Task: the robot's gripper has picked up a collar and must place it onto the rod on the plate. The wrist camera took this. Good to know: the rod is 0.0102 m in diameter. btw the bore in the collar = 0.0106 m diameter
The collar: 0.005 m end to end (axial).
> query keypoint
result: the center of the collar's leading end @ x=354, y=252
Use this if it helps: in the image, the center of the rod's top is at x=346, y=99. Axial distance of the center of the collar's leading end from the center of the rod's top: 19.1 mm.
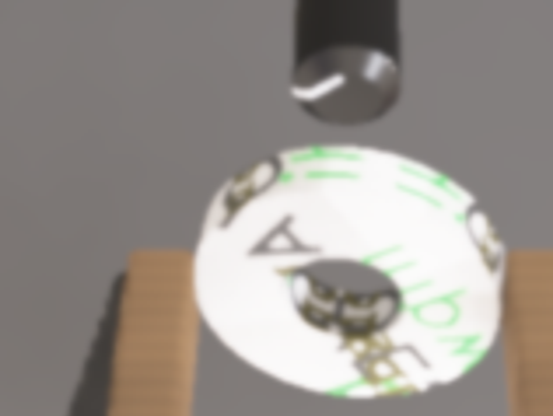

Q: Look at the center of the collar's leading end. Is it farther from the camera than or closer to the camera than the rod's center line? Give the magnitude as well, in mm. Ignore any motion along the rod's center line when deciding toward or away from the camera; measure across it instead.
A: 0.2 mm farther
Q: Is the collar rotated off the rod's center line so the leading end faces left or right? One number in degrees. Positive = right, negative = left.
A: 8.2
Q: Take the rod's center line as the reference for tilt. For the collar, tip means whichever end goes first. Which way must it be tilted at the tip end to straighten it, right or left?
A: left
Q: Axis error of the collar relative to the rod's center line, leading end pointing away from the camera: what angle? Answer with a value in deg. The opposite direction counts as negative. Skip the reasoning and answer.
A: 0.4
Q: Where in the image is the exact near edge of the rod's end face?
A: x=346, y=72
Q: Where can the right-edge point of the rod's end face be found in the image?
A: x=383, y=99
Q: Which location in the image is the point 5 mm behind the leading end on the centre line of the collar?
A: x=345, y=296
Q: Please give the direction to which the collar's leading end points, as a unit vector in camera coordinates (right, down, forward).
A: [0.14, -0.71, 0.69]
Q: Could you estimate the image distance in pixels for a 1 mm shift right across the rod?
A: 10.7
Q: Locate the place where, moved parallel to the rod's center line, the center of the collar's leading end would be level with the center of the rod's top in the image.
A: x=353, y=100
